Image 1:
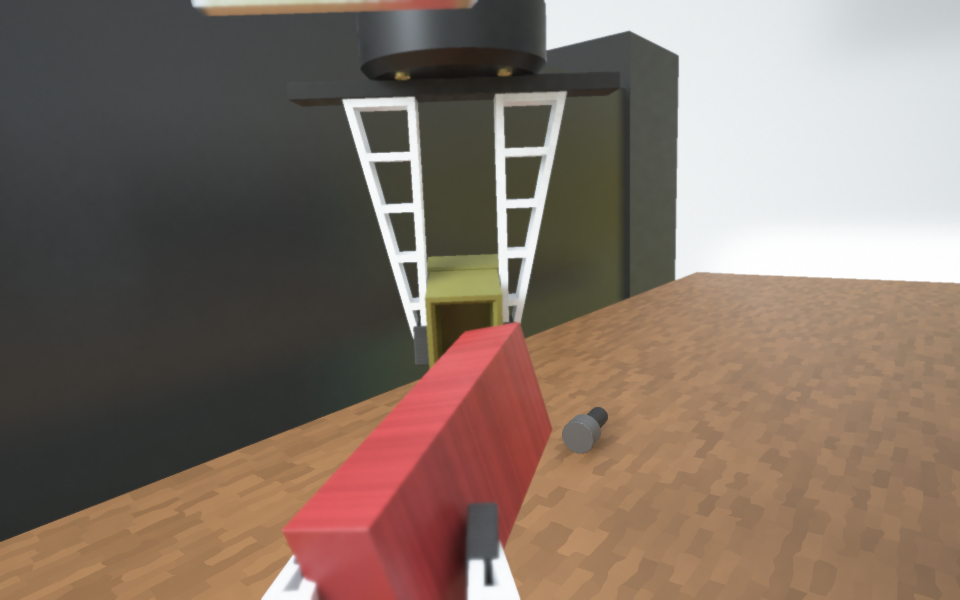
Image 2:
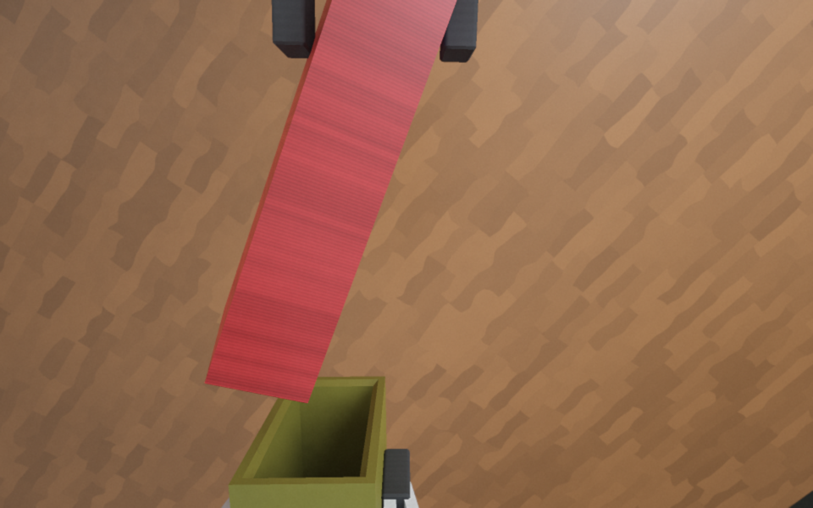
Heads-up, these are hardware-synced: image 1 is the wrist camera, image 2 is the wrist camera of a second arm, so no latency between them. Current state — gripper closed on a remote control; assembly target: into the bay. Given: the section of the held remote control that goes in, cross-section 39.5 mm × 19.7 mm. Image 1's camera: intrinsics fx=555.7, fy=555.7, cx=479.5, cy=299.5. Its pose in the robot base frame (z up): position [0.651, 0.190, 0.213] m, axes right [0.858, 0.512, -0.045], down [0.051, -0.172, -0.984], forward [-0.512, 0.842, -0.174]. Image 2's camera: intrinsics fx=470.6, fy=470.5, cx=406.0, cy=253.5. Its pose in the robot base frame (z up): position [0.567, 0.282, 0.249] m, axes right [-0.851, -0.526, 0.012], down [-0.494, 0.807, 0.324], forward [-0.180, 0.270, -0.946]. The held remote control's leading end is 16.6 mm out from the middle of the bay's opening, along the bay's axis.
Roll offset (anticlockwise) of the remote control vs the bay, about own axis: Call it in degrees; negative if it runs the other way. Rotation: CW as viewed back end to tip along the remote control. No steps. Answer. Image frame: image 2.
16.3

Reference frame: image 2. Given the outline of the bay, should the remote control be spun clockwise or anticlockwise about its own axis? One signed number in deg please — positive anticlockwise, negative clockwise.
-16.3

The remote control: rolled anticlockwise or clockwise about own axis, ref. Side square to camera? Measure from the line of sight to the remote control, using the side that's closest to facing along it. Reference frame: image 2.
Anticlockwise

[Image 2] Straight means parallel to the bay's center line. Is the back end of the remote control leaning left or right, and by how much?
Right, 20.8°

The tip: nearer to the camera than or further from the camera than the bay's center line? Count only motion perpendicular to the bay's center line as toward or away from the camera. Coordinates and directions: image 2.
Further

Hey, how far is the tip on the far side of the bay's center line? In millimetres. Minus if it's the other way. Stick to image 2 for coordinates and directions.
4.8

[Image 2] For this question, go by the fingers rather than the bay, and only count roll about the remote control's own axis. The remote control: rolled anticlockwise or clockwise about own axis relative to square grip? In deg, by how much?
Anticlockwise, 16.4°
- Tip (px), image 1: (509, 380)
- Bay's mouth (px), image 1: (466, 357)
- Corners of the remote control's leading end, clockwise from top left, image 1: (465, 331), (519, 321), (552, 428), (499, 433)
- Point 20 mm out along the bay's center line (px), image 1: (466, 383)
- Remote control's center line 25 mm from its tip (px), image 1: (484, 419)
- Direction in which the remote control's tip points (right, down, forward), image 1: [0.33, -0.34, 0.88]
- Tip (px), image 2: (259, 349)
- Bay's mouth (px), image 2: (323, 419)
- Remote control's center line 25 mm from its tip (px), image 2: (294, 249)
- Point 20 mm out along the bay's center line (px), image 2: (319, 337)
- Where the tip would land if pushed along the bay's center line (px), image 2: (264, 416)
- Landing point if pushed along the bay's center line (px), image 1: (505, 359)
